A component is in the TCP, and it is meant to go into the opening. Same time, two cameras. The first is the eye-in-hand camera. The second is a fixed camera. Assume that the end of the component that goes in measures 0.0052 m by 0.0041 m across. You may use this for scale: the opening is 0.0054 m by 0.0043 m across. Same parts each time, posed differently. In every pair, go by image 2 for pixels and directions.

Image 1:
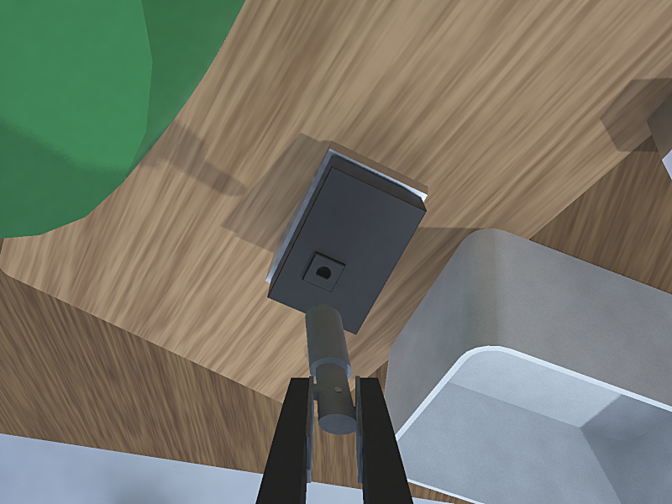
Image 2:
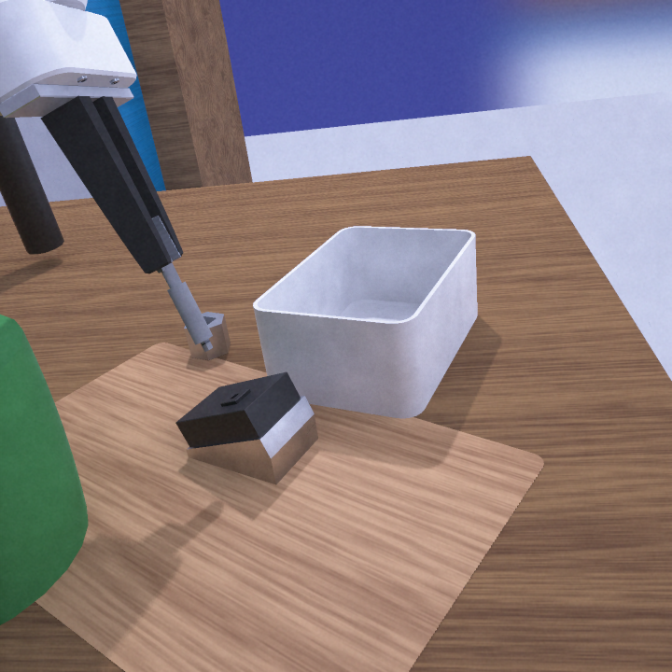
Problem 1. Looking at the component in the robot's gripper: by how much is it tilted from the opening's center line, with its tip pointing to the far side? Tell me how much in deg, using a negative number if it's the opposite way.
-5

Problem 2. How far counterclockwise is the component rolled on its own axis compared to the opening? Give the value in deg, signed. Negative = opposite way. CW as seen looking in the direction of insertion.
12

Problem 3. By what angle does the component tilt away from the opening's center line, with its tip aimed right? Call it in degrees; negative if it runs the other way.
-2

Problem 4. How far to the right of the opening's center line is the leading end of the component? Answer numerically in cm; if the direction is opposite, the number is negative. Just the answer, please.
0.0
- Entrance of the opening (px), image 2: (234, 396)

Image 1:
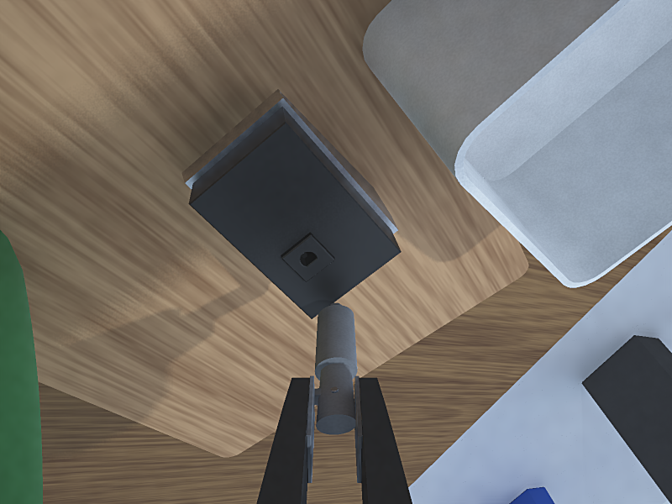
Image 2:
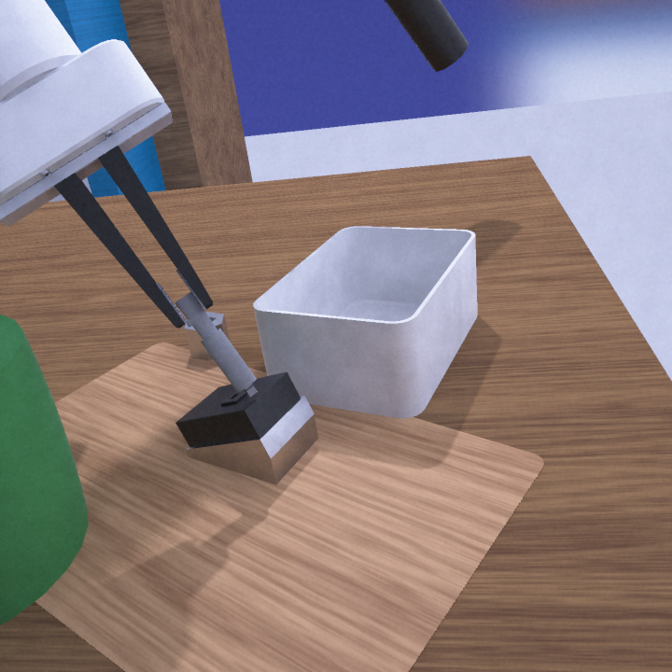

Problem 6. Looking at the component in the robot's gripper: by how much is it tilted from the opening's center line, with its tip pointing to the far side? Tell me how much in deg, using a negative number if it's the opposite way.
-6

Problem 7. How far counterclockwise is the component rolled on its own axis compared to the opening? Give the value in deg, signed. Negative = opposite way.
-32

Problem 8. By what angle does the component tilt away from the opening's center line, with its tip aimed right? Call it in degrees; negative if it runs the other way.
7

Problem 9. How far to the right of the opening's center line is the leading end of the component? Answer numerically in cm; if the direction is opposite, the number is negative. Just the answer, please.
0.9
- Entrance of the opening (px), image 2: (234, 396)

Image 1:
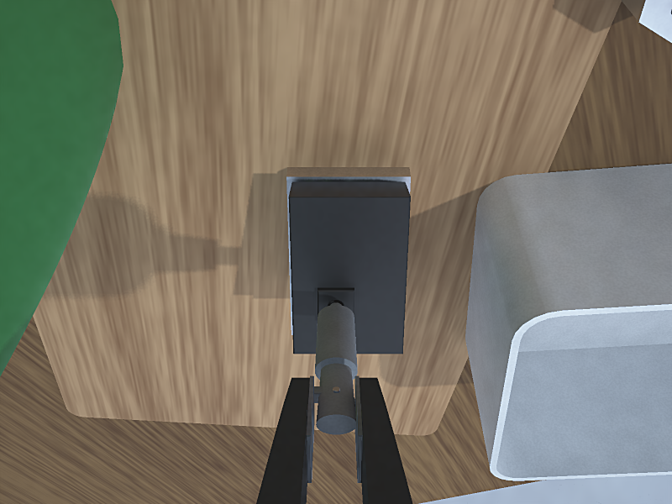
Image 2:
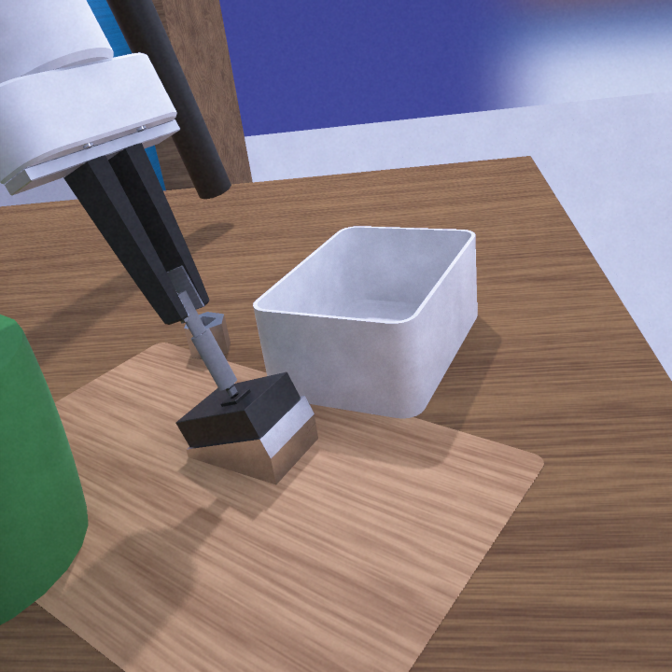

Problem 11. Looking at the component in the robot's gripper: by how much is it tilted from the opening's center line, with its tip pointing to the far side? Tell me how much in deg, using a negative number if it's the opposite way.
0

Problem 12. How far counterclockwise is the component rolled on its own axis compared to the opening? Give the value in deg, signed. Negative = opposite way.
0

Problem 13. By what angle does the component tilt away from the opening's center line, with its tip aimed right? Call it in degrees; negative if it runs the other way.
0

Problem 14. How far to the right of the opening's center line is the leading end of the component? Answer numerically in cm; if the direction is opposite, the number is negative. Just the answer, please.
0.0
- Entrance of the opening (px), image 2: (234, 396)
